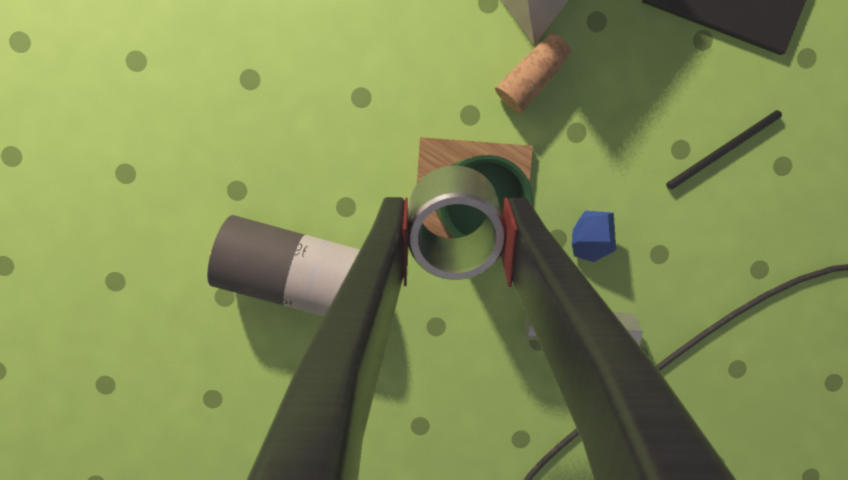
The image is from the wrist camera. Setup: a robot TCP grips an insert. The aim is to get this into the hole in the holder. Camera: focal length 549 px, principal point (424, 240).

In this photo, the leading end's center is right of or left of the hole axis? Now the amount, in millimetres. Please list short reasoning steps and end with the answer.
Leading end at (453, 207), hole at (486, 202)
Gap along the axis ≈ 25.3 mm
Pushed straight in, it lands at (447, 203)
Its miss has a component of 39.3 px left
Scale that way ≈ 2.58 px/mm
Offset = 39.3 / 2.58 = 15.2 mm
Final answer: Left, 15.2 mm
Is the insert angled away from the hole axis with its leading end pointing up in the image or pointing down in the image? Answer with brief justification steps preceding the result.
Leading end at (453, 207)
20 mm back along its center line: (456, 235)
If it were straight, that would be at (459, 211)
The difference has a component of 24.6 px down in the image
At about 3.27 px/mm, that's 24.6 / 3.27 = 7.5 mm
Its back end leans asin(7.5 / 20) = 22° that way, so its leading end points up in the image
Final answer: Up
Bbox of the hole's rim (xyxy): [447, 162, 526, 242]
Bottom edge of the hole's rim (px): (486, 242)
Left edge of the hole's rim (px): (447, 202)
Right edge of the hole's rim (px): (526, 202)
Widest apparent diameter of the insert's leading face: 89 px
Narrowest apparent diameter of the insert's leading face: 80 px
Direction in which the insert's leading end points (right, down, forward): [0.00, -0.48, 0.88]
